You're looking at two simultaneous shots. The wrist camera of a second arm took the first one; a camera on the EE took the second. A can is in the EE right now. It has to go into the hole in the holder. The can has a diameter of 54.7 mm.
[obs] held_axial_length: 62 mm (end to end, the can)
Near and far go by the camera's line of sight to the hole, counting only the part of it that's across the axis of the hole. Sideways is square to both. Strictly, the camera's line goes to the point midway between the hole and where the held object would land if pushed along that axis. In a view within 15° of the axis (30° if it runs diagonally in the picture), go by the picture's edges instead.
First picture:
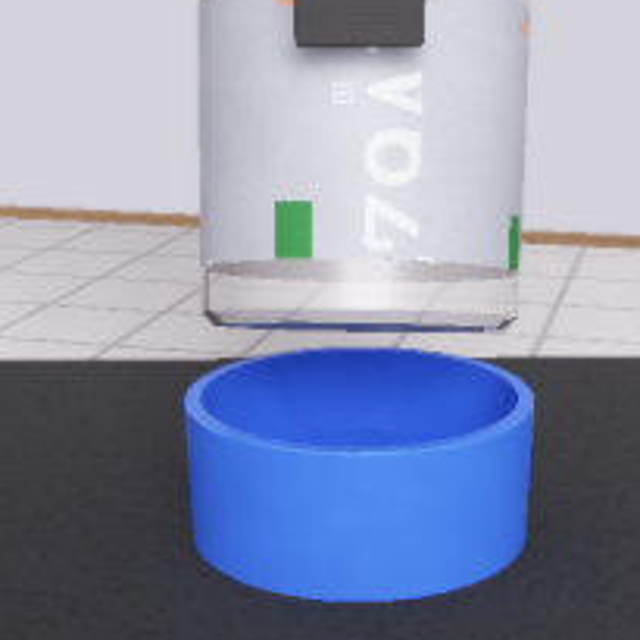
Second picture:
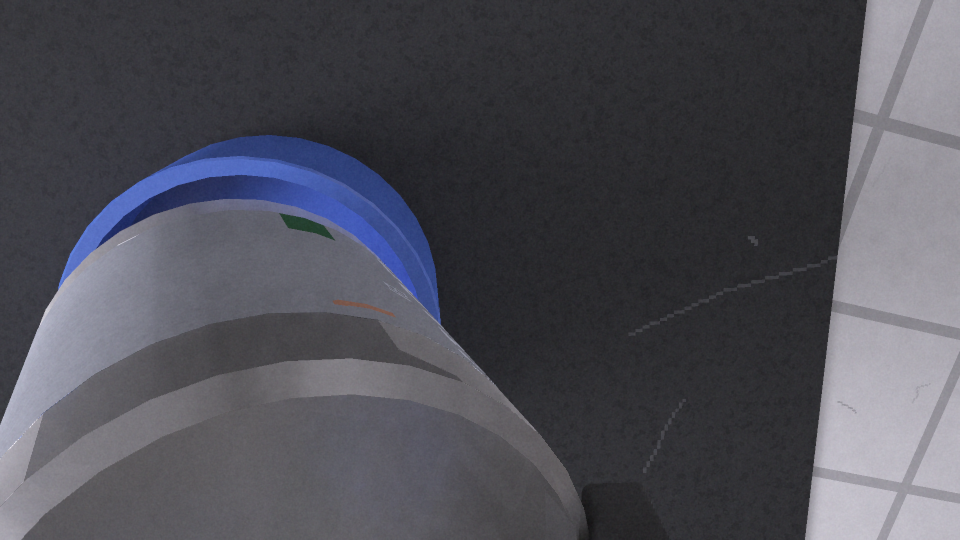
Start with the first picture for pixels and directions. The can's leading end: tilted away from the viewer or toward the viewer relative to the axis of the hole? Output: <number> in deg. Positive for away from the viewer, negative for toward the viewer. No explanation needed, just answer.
-16.3
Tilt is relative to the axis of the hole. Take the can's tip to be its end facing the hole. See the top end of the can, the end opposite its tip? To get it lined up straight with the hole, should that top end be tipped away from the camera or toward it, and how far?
Toward the camera, 16.3 degrees.
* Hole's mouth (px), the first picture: (359, 392)
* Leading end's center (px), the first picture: (359, 327)
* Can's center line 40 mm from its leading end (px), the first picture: (363, 80)
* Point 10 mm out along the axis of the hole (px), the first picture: (359, 336)
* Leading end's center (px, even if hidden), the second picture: (238, 375)
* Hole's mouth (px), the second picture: (252, 345)
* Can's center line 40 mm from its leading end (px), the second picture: (271, 528)
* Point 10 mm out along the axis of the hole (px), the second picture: (240, 370)
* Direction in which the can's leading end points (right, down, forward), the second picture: [-0.36, -0.29, 0.89]
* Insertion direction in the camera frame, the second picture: [-0.09, -0.29, 0.95]
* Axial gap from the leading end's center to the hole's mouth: 11.6 mm
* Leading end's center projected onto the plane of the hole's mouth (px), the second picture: (252, 345)
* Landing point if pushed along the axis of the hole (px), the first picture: (359, 392)
